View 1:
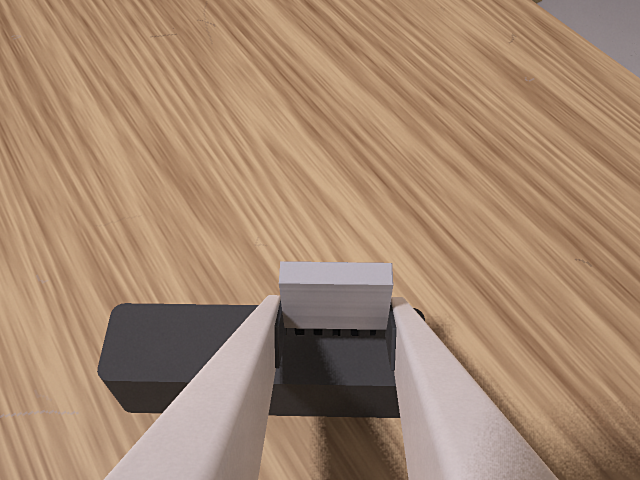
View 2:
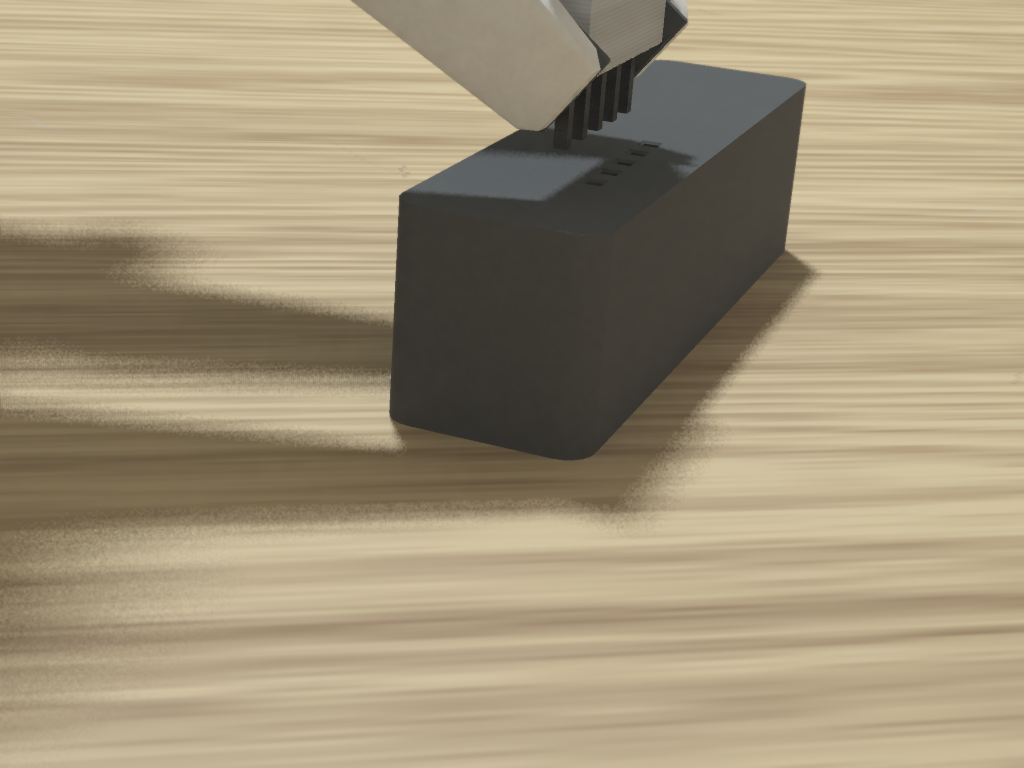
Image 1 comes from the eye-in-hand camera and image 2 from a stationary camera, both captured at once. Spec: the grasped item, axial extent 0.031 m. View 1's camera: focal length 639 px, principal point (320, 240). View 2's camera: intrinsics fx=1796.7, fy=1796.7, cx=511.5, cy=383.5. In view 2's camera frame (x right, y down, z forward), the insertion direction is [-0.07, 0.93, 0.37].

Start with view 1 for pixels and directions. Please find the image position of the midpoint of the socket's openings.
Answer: (318, 331)
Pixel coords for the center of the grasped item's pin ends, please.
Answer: (335, 332)
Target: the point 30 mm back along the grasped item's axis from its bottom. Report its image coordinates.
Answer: (336, 274)
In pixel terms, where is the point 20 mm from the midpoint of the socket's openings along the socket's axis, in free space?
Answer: (317, 296)
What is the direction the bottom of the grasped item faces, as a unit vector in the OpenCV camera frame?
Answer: [0.01, 0.57, 0.82]
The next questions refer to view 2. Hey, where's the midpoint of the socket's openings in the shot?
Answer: (622, 162)
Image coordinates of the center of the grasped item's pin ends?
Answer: (593, 128)
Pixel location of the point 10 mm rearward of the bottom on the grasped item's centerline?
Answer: (601, 40)
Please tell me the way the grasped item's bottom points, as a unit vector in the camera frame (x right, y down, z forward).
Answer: [-0.07, 0.93, 0.37]
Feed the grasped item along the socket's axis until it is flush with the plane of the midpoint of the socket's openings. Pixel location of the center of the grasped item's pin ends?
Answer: (590, 167)
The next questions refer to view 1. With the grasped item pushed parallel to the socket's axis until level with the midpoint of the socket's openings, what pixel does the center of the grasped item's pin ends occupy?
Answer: (335, 339)
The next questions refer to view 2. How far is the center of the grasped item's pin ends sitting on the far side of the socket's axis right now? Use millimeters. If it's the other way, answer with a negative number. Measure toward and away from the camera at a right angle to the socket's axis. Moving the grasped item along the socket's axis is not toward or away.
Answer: -3.6
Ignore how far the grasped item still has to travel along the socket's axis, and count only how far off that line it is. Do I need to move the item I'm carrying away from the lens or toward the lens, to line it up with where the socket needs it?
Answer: I need to move it away from the lens.
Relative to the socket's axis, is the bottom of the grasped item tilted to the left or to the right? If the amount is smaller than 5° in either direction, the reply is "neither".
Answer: neither
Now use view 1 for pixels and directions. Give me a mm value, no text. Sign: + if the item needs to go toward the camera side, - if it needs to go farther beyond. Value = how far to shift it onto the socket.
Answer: -2.5
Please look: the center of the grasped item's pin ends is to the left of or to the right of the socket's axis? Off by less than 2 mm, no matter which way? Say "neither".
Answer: Right
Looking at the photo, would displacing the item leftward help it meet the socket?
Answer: Yes
